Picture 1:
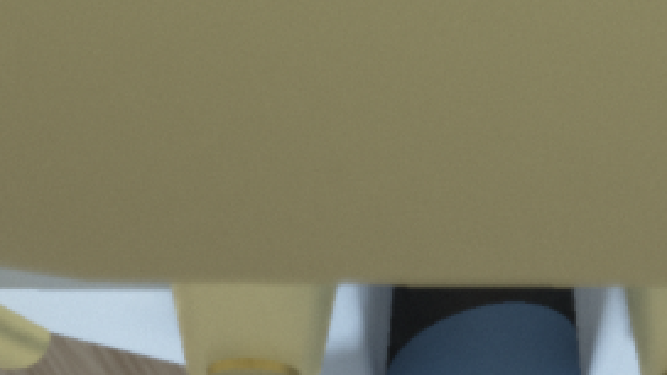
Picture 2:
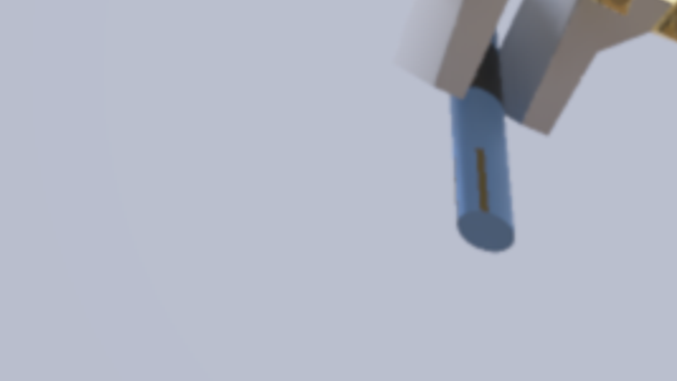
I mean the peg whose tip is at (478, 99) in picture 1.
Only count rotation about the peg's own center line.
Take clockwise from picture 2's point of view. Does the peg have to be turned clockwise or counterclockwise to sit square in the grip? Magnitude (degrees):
Counterclockwise, 24°
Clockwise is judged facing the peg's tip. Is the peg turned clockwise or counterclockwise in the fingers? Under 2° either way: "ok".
Clockwise
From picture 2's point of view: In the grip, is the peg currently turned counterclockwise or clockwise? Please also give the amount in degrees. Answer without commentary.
Clockwise, 24°
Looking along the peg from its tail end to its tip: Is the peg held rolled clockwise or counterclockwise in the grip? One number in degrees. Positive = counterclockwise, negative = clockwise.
24
